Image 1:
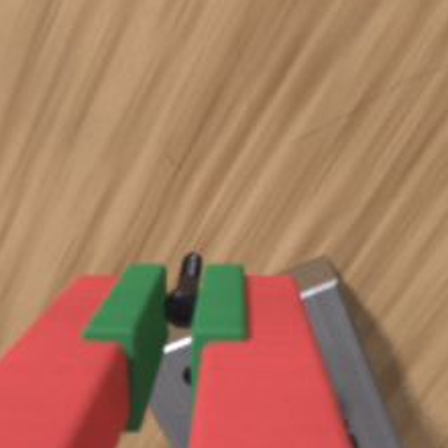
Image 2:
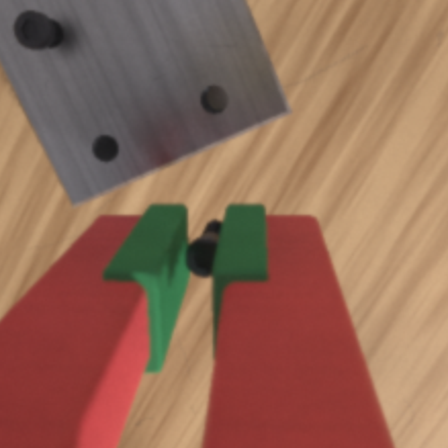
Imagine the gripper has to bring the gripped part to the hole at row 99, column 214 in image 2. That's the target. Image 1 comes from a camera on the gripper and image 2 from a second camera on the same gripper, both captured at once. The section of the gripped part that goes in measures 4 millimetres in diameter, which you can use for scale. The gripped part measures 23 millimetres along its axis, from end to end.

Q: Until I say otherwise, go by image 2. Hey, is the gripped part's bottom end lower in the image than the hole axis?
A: yes

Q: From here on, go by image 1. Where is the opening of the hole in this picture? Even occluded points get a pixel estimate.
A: (194, 375)

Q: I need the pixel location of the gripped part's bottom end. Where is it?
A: (192, 262)

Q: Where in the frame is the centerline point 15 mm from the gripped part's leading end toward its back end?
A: (186, 292)

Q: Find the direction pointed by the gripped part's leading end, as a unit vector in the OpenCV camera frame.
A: [0.02, -0.37, 0.93]

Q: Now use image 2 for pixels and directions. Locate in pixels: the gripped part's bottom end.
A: (215, 229)

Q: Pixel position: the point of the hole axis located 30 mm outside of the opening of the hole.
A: (197, 108)

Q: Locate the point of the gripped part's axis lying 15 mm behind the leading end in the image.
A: (208, 247)

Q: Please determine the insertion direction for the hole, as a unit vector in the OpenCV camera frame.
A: [0.03, -0.25, 0.97]

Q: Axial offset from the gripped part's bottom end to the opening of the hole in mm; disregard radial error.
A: 0.2 mm

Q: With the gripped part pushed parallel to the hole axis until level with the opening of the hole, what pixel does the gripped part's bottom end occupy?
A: (215, 228)

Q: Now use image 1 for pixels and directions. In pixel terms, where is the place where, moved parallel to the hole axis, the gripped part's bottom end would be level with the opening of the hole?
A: (192, 261)

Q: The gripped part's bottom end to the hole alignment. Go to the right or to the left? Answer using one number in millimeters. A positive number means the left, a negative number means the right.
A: -4.3

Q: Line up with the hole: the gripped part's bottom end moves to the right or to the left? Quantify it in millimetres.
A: right, 4.3 mm
